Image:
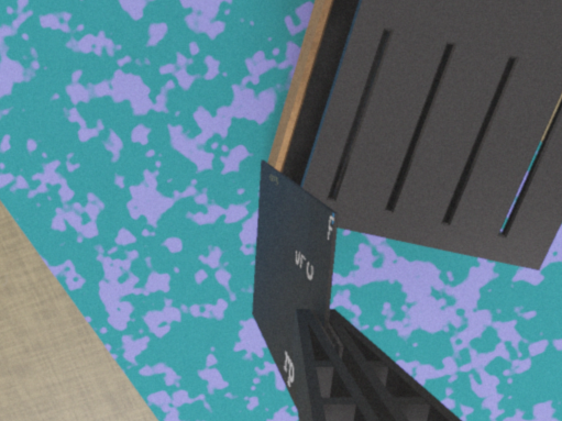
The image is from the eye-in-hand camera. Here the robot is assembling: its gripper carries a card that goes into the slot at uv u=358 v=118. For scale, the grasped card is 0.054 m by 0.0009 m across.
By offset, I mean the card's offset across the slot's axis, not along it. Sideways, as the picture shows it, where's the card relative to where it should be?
Too far left

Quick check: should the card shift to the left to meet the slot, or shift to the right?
It should shift to the right.

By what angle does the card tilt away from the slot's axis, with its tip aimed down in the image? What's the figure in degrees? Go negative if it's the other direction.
6

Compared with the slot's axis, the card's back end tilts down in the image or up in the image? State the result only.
up

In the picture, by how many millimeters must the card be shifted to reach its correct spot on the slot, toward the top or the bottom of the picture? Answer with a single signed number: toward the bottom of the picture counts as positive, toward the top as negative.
-40.3 mm

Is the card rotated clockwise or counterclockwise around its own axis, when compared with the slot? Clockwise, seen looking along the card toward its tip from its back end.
counterclockwise

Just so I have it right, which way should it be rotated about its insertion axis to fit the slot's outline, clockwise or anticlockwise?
Clockwise

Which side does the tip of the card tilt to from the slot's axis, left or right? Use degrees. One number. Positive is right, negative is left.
-2
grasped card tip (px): (257, 239)
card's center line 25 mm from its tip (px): (271, 259)
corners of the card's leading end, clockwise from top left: (260, 164), (263, 164), (254, 310), (252, 310)
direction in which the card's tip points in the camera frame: [0.02, -0.28, 0.96]
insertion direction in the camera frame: [0.04, -0.38, 0.93]
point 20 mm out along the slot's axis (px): (377, 130)
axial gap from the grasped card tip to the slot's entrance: 4.2 mm
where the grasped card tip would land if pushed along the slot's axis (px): (255, 235)
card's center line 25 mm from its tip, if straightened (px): (268, 267)
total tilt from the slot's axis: 6°
